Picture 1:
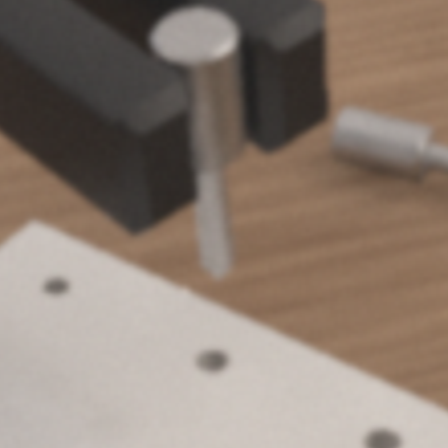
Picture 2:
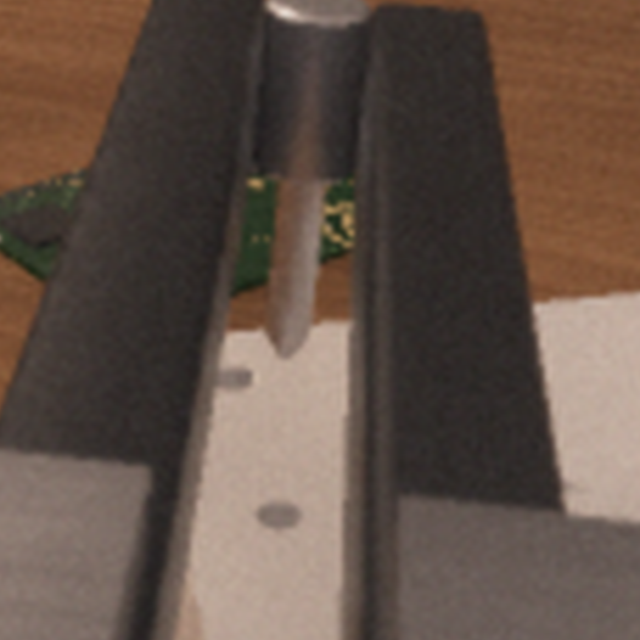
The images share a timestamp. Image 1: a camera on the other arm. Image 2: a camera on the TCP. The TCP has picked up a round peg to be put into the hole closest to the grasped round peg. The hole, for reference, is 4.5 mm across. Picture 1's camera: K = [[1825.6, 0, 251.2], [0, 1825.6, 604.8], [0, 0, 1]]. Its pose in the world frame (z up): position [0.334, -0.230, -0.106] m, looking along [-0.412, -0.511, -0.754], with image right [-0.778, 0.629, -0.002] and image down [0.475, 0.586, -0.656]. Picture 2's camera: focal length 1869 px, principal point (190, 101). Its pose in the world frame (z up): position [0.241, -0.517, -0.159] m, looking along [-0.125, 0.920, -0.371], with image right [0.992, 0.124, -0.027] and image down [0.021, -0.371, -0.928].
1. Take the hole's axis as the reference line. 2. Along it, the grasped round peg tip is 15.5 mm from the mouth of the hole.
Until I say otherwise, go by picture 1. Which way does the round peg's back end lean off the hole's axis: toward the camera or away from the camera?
toward

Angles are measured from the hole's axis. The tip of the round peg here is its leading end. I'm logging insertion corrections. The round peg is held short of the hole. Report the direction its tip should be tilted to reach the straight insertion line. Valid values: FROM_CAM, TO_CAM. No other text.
TO_CAM

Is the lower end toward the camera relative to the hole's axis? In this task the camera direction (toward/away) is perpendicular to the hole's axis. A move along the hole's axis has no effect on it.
yes

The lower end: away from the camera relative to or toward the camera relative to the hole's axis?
toward

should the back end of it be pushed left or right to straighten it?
right

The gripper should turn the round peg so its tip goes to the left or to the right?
So the tip goes to the left.
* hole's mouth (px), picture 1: (212, 360)
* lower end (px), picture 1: (219, 275)
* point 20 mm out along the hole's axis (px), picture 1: (209, 233)
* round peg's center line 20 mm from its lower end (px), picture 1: (205, 141)
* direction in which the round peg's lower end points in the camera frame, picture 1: [0.06, 0.60, 0.80]
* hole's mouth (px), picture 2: (279, 515)
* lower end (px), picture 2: (285, 357)
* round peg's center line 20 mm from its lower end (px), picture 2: (304, 156)
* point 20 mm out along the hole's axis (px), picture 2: (277, 326)
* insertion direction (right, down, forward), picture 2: [0.03, 0.93, 0.37]
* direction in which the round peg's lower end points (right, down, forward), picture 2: [-0.07, 0.93, 0.36]
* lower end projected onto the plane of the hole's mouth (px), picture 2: (286, 500)
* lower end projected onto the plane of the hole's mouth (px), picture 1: (221, 372)

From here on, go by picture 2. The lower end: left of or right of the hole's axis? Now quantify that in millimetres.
right, 0.7 mm

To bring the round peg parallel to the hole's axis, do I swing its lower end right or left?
right

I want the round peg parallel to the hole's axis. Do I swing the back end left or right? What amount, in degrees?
left, 5°
